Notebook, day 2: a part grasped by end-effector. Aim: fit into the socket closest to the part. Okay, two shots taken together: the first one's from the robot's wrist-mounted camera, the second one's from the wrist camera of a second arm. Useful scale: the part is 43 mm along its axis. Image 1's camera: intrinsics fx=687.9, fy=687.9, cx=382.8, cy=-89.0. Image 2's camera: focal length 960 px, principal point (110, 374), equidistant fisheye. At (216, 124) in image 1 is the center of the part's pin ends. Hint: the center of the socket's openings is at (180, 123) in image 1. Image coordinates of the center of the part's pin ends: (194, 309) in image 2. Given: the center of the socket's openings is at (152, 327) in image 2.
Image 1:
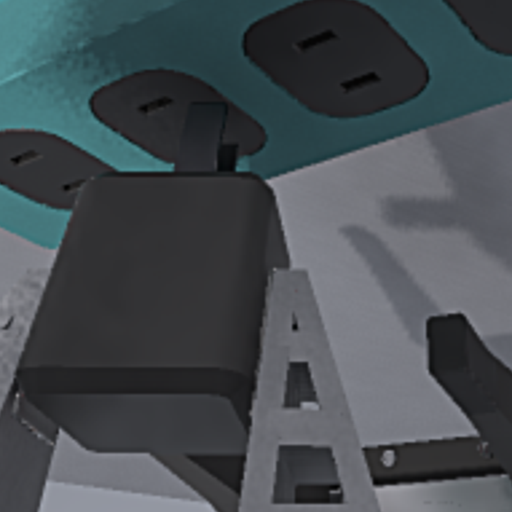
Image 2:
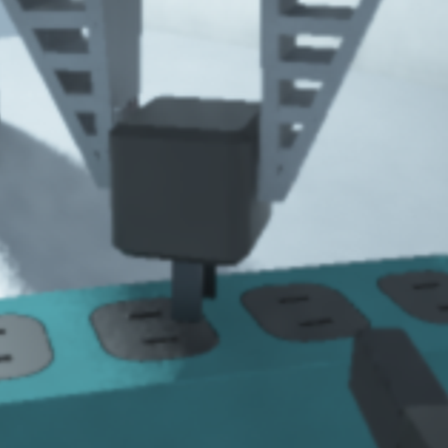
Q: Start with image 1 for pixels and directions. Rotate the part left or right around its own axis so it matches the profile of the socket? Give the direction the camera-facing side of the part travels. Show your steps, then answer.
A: Across its tip, its midline runs from (198, 124) to (234, 124)
Matched to the socket, that would run from (202, 129) to (230, 119)
So it's rolled about 31° right
=> Left
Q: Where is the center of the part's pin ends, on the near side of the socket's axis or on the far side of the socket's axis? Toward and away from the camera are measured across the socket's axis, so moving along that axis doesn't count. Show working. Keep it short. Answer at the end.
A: Image 1: tip at (216, 124), socket at (180, 123)
Image 2: tip at (194, 309), socket at (152, 327)
Let g be the gap along the axis, d the offset away from image 1's camera, and s the offset to the right in image 1
s ≈ 6.1 mm
In image 1 it looks -0.9 mm out along the axis: 0.86 g + 0.51 d - 0.01 s = -0.9
In image 2 it looks 3.7 mm out along the axis: 0.9 g - 0.35 d - 0.25 s = 3.7
Solving: g = 3.1 mm, d = -6.9 mm
=> Near side
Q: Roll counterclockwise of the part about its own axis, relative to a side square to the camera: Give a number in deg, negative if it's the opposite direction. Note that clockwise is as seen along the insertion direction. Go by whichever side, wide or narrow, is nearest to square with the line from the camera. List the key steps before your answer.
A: Across its tip, its midline runs from (198, 124) to (234, 124)
Square to the camera, that would run from (197, 121) to (234, 127)
So it's rolled about 16° counterclockwise
=> +16
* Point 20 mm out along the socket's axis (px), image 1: (151, 233)
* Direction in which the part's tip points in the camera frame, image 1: [0.01, -0.65, 0.76]
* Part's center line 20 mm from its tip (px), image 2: (195, 221)
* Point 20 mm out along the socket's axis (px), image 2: (151, 239)
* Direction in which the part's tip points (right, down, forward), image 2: [0.03, 0.88, 0.47]
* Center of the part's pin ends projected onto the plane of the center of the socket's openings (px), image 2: (194, 322)
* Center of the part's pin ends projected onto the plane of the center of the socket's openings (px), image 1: (219, 108)
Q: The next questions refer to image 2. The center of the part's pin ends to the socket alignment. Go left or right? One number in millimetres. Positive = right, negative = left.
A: -8.9
